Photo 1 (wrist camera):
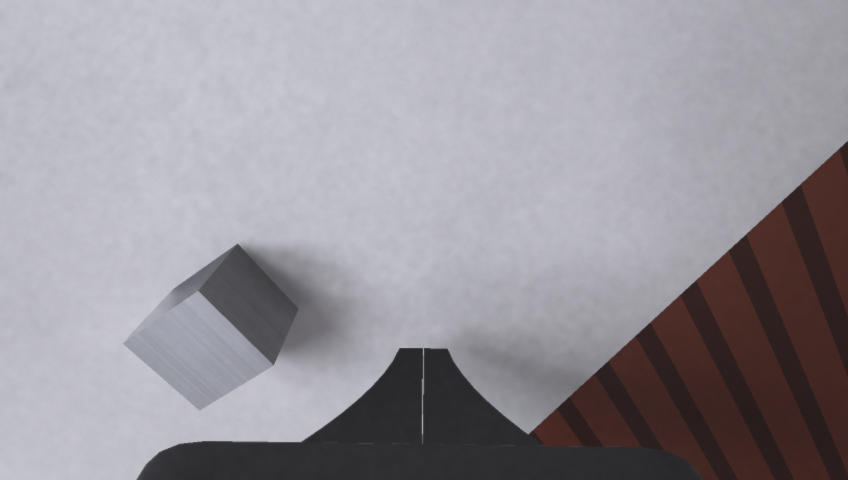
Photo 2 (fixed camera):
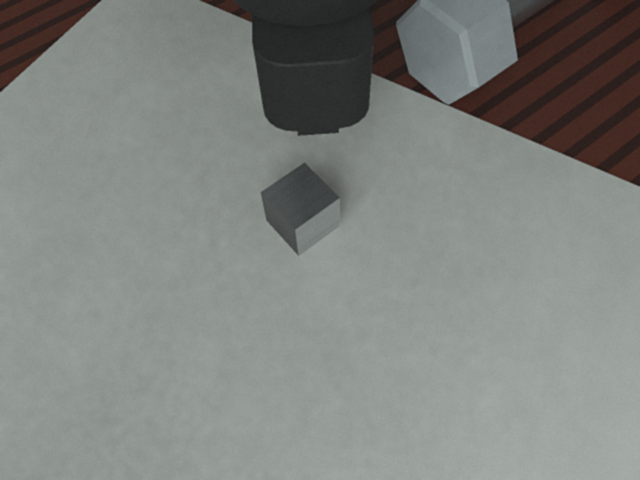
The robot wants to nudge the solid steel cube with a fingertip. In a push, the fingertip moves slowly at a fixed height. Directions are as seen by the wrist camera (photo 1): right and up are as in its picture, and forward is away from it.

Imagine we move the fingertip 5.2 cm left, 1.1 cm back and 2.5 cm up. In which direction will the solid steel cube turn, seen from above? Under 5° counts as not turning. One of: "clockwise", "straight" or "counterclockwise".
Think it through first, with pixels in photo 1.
The push goes from (423, 355) to (231, 273).
In photo 1, it goes mostly left.
The center of mass is at (219, 324).
The push's line passes above the center of mass.
Pushing left, above the center of mass, turns it counterclockwise.
Answer: counterclockwise

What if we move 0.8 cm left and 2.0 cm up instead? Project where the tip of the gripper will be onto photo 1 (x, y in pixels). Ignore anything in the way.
(395, 287)

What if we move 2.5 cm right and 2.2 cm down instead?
(507, 432)
